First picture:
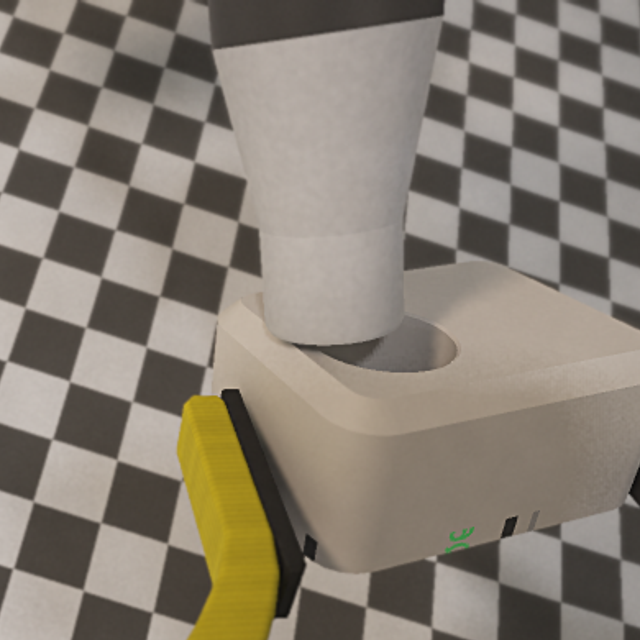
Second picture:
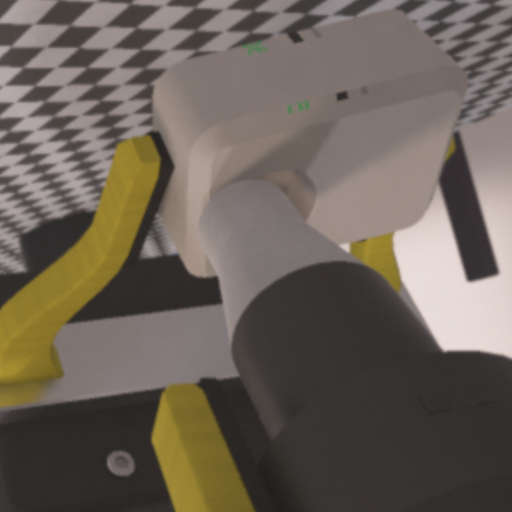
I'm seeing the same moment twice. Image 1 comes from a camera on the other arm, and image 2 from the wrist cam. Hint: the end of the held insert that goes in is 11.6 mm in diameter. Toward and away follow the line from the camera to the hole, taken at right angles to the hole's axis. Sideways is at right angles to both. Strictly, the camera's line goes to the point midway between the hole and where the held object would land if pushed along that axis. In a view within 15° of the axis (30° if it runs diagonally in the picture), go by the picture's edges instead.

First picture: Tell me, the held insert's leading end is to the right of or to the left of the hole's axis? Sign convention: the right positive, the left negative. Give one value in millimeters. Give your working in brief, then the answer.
Tip at (333, 324), hole at (380, 336)
Gap along the axis ≈ 1.3 mm
Pushed straight in, it lands at (331, 337)
Its miss has a component of 48.3 px to the left
Scale that way ≈ 11.83 px/mm
Offset = 48.3 / 11.83 = 4.1 mm
Final answer: -4.1

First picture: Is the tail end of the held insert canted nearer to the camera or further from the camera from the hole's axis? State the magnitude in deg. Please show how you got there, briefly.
If it were straight, the held insert would be seen about 66° from end-on
It's seen about 72° from end-on
Its tail end leans 72 - 66 = 6° further from the camera, so its tip points nearer to the camera
Final answer: further, 6 degrees

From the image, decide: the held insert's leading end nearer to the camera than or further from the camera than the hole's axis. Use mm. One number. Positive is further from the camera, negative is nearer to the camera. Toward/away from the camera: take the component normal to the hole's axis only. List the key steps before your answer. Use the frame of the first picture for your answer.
The first picture: tip at (333, 324), hole at (380, 336)
The second picture: tip at (242, 219), hole at (268, 212)
Let g be the gap along the axis, d the offset away from the first picture's camera, and s the offset to the right in the first picture
s ≈ -4.1 mm
In the first picture it looks 0.5 mm out along the axis: 0.91 g + 0.42 d + 0.01 s = 0.5
In the second picture it looks -3.1 mm across the axis (right is positive): 0.91 d + 0.4 s = -3.1
Solving: g = 1.3 mm, d = -1.6 mm
Final answer: -1.6

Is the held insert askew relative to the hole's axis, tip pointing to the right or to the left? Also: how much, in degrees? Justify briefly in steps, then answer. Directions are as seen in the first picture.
Tip at (333, 324)
20 mm back along its center line: (325, 85)
If it were straight, that would be at (371, 87)
The difference has a component of 47.4 px to the left
At about 13.29 px/mm, that's 47.4 / 13.29 = 3.6 mm
Its tail end leans asin(3.6 / 20) = 10° that way, so its tip points to the right
Final answer: right, 10 degrees
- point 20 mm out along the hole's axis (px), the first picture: (424, 103)
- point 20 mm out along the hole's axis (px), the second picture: (339, 322)
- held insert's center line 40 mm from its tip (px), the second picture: (379, 436)
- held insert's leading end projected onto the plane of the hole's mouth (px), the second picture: (238, 212)

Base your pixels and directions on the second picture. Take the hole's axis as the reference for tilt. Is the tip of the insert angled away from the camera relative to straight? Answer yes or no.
yes

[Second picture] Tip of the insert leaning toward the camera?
No
